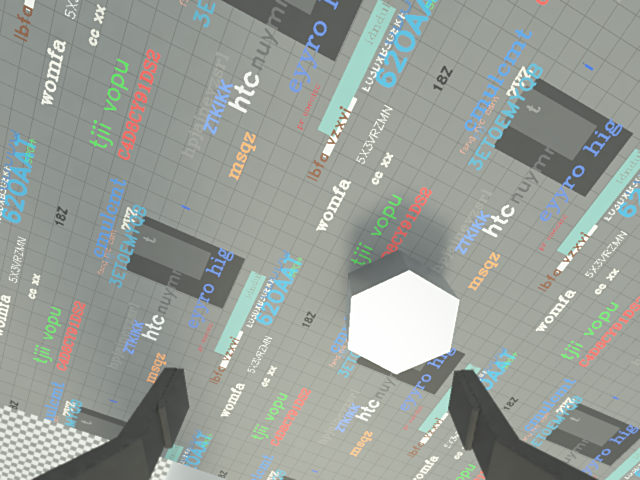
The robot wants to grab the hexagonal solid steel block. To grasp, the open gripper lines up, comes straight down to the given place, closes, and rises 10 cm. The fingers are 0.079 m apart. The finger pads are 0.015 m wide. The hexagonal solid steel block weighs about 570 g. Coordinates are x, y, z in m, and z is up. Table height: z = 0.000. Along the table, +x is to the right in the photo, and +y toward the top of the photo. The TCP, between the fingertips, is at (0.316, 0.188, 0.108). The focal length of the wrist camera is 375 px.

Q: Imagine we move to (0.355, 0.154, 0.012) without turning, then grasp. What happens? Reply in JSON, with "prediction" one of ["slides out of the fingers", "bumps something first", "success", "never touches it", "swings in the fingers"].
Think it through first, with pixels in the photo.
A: Open fingertips: (317, 313) and (455, 314)
Their height above the table: 0.012 m
Way in: clear.
The fingers overlap it by 0.016 m from their tips.
Width at the pads: 0.055 m
Once gripped, the pads press on it head-on.
Weight: about 570 g
Center of mass: (397, 311), 0.003 m horizontally from the middle of where it's gripped
The pads can hold that.
Answer: {"prediction": "success"}

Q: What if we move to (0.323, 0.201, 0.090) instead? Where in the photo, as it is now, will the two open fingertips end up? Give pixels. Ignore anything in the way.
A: (220, 318) and (457, 319)

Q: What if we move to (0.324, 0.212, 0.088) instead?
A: (221, 286) and (463, 288)

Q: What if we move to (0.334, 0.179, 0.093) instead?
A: (255, 377) and (483, 379)

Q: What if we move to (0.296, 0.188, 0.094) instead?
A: (139, 357) and (375, 358)
